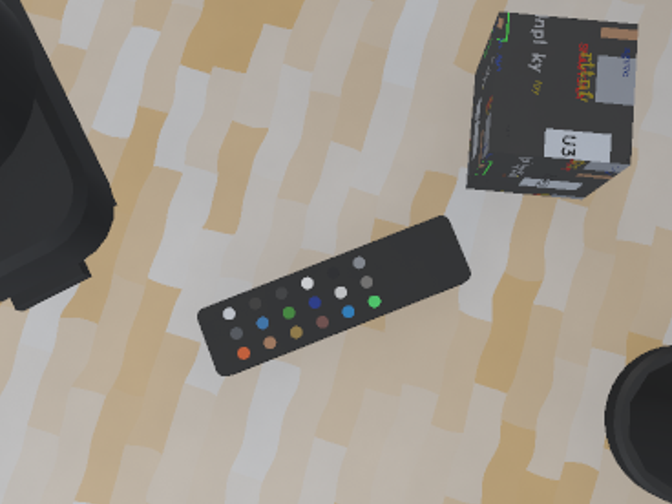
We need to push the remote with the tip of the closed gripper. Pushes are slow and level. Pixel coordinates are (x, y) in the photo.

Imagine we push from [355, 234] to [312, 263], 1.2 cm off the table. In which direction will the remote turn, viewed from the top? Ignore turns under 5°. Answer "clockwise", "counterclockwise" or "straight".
straight
